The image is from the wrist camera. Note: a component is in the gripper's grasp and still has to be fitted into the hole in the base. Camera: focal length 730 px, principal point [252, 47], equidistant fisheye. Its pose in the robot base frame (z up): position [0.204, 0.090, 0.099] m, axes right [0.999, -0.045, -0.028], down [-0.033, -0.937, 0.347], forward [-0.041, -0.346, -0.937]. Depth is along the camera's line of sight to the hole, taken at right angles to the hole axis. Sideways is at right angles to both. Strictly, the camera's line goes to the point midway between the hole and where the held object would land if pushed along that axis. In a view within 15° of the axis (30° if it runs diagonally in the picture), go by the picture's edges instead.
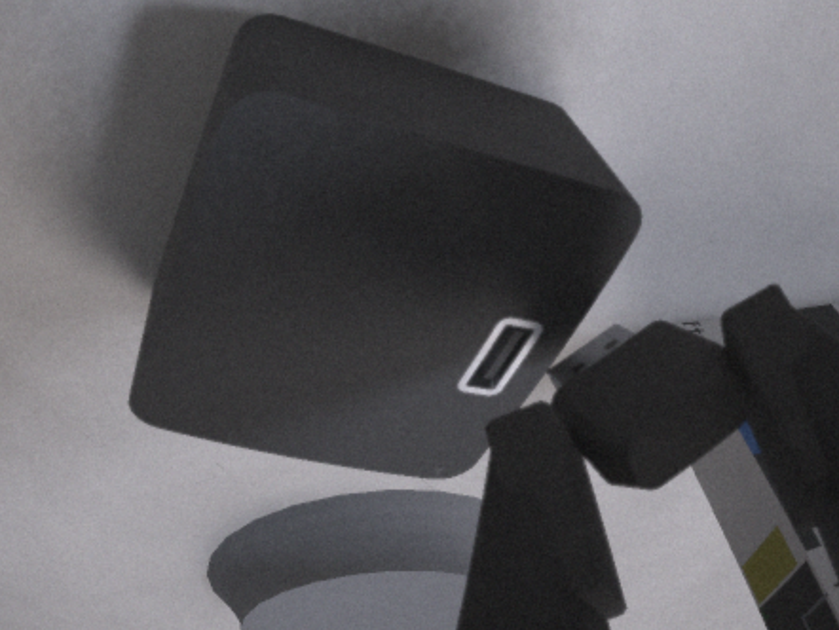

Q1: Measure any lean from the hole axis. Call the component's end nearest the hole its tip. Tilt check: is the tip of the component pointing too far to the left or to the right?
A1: left

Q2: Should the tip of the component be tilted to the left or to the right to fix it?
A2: The tip should be tilted to the right.

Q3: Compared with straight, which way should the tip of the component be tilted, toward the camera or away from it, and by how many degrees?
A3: Toward the camera, 29°

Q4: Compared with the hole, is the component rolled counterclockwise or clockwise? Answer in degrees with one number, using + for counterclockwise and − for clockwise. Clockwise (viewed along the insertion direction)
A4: -40
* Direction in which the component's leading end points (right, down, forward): [0.10, 0.16, 0.98]

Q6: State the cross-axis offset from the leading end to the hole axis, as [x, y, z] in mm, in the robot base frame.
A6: [-12.1, -1.1, 0.0]
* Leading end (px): [587, 358]
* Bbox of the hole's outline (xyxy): [464, 323, 535, 390]
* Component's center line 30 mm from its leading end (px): [682, 426]

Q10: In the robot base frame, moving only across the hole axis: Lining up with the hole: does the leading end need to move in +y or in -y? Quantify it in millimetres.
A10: -y, 1.1 mm

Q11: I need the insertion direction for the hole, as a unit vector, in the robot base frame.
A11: [0.00, 0.00, -1.00]
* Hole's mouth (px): [499, 358]
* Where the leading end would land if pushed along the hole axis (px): [580, 342]
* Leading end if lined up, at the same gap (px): [505, 375]
